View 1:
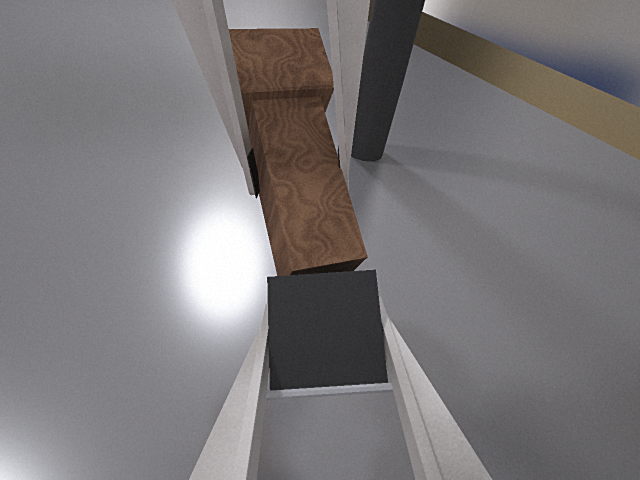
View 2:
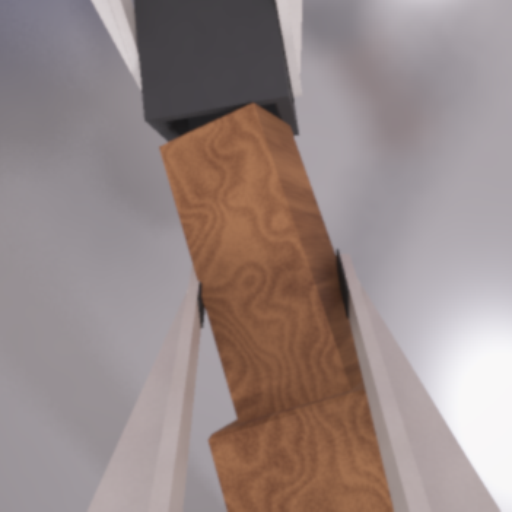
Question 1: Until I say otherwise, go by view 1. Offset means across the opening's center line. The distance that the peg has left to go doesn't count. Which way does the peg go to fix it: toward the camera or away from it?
Away from the camera, 3.9 mm.

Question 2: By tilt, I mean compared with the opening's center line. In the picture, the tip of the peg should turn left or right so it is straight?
left

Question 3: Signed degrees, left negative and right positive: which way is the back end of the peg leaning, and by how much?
-10°

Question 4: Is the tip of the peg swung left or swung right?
It's swung right.
